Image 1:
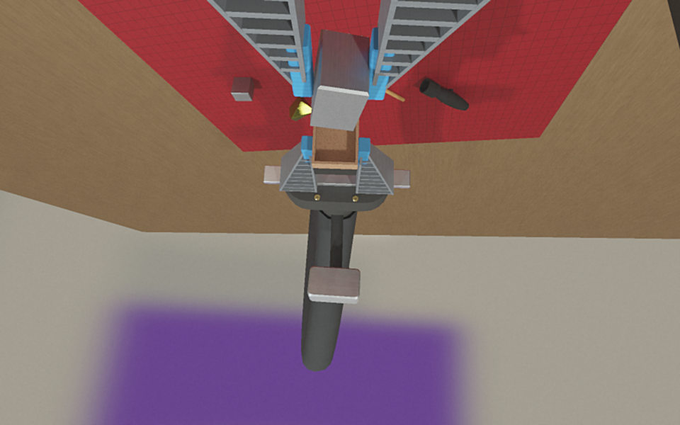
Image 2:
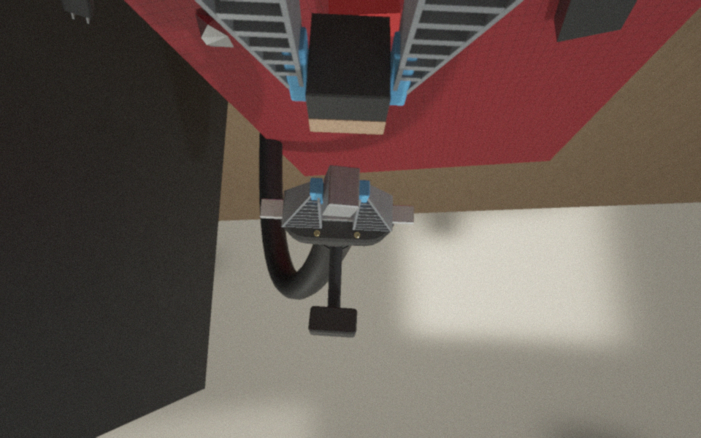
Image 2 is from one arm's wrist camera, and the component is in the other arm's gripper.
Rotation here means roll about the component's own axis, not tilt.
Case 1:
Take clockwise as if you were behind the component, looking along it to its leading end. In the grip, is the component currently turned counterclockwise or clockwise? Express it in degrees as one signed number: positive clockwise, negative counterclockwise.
0
